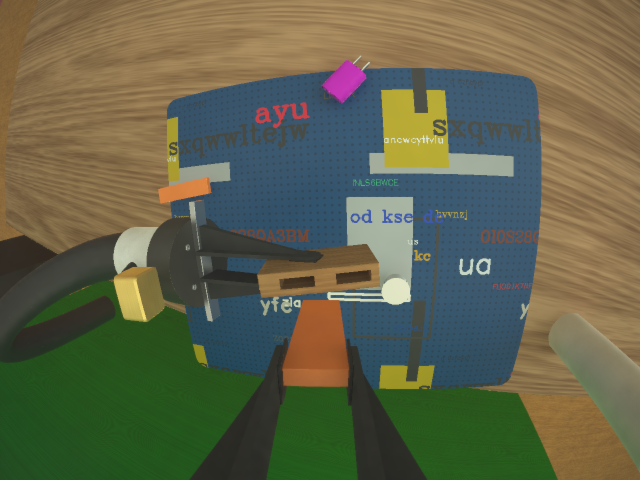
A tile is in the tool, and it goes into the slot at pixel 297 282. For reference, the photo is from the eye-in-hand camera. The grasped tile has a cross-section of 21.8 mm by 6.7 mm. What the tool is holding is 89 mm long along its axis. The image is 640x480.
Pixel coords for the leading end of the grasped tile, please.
(321, 305)
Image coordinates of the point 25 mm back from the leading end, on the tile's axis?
(320, 318)
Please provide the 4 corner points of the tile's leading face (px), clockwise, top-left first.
(303, 299), (339, 299), (339, 310), (303, 310)
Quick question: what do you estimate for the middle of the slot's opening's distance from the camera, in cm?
19.1 cm
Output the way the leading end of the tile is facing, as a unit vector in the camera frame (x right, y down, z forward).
[0.02, -0.06, 1.00]
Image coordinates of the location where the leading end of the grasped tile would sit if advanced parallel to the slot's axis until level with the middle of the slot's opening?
(321, 298)
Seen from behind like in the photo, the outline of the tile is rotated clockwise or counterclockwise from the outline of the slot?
clockwise
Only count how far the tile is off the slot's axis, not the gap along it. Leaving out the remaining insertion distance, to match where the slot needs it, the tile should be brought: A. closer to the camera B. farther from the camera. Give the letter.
A
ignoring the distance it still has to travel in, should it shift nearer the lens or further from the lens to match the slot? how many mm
nearer the lens, 9.0 mm
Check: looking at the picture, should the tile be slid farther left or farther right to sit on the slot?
Farther left
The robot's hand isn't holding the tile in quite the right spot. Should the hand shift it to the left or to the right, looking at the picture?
It should shift it to the left.
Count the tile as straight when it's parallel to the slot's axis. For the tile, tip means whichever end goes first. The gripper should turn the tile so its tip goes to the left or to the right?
So the tip goes to the left.
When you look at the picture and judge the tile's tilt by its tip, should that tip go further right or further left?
The tip should go further left.
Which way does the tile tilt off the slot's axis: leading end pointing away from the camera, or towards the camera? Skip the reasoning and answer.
Away
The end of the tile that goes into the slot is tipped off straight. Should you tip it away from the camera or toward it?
toward
